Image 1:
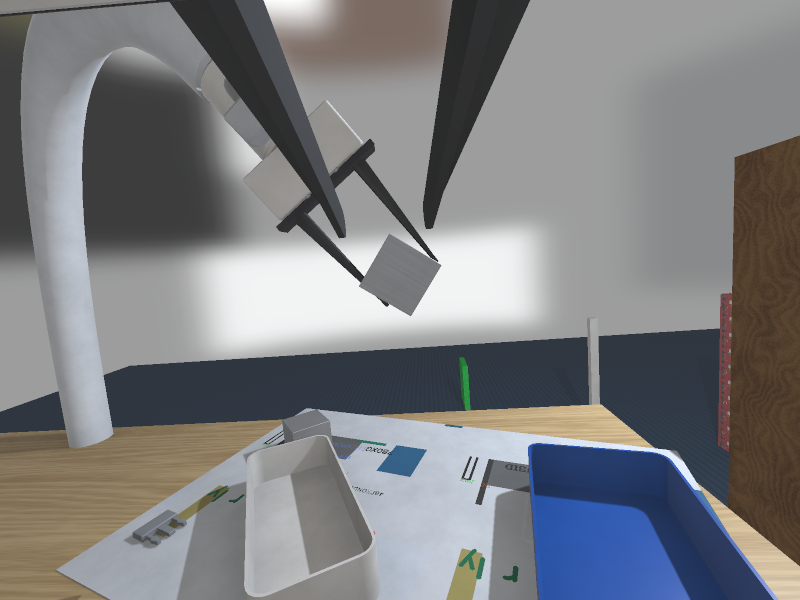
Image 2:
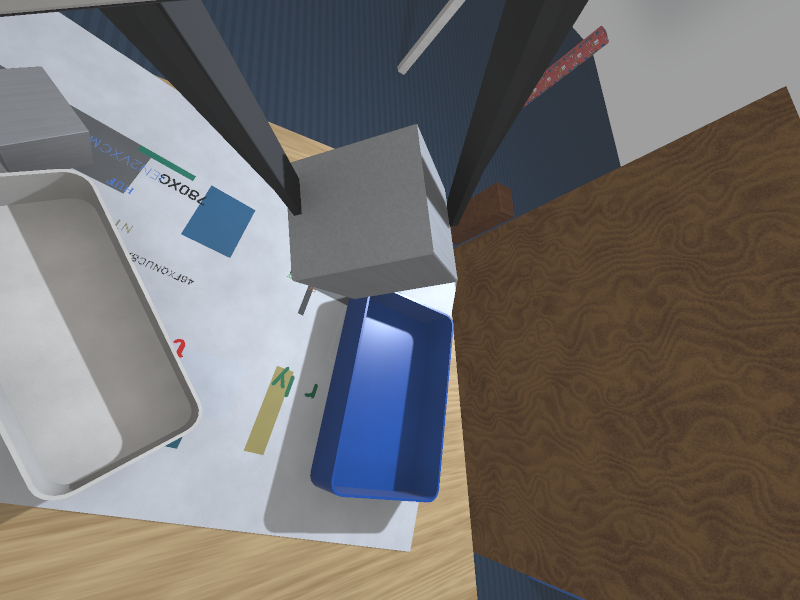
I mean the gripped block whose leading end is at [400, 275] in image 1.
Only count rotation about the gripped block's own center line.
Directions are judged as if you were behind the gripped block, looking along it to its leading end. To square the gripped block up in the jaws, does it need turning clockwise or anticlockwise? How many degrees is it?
Anticlockwise, 18°
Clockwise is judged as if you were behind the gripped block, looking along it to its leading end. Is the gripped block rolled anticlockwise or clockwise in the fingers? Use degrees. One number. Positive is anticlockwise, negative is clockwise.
-18
